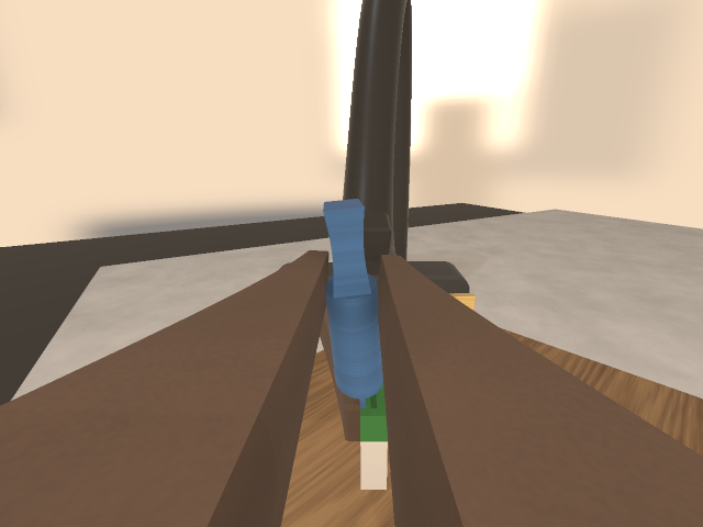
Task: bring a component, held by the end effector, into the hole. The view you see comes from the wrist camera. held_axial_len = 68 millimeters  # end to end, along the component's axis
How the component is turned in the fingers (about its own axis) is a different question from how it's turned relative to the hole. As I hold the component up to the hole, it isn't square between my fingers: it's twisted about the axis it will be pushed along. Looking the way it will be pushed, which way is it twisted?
Counterclockwise
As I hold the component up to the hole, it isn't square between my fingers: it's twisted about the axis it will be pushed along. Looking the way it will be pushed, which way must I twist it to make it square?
Clockwise
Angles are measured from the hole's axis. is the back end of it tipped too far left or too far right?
left
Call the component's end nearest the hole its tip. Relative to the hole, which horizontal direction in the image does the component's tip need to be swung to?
Left
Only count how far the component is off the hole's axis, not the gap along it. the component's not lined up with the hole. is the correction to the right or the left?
to the right
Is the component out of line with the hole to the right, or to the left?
left
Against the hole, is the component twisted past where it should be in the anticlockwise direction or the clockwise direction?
anticlockwise
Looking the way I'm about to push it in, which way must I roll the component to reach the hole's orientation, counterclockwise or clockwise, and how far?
Clockwise, 5°.
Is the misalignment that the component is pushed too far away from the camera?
No
